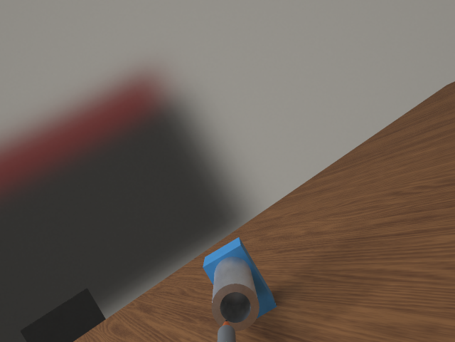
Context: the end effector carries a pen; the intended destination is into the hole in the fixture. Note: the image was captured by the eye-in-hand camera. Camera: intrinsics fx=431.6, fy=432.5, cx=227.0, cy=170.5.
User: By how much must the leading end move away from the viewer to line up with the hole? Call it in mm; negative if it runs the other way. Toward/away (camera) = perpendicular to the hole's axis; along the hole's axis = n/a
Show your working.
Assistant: Leading end at (226, 320), hole at (235, 307)
Gap along the axis ≈ 15.8 mm
Pushed straight in, it lands at (226, 309)
Its miss has a component of 1.3 px away from the viewer
Scale that way ≈ 1.96 px/mm
Offset = 1.3 / 1.96 = 0.7 mm
Answer: -0.7
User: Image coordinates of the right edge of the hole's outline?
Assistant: (250, 306)
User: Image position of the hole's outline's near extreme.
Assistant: (234, 292)
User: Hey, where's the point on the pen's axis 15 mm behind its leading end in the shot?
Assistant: (226, 333)
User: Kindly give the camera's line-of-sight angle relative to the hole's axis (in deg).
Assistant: 19
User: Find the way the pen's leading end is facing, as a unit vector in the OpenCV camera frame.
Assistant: [-0.01, -0.02, 1.00]
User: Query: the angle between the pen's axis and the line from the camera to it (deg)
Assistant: 20
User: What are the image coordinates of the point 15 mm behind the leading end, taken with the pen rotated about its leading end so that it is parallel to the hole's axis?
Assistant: (226, 333)
